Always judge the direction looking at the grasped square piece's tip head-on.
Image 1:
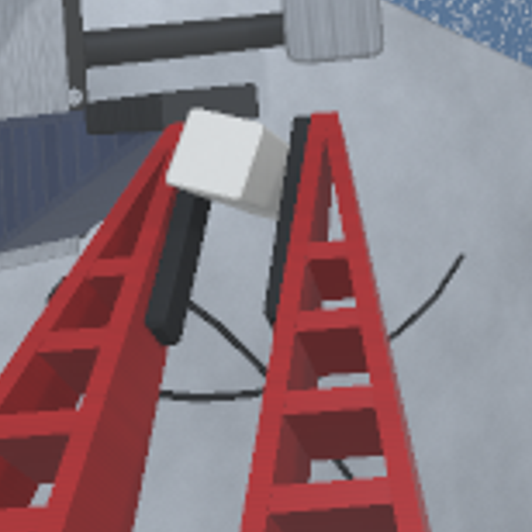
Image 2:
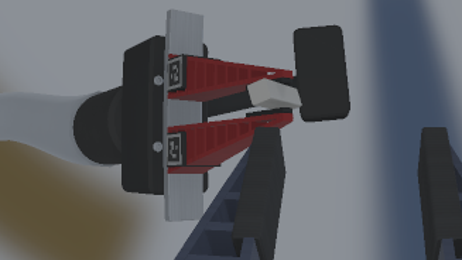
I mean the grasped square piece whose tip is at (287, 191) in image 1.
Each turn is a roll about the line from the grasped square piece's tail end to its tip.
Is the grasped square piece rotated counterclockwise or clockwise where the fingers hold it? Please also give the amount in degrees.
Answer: counterclockwise, 17 degrees

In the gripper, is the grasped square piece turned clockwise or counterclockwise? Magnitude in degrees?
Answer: counterclockwise, 17 degrees
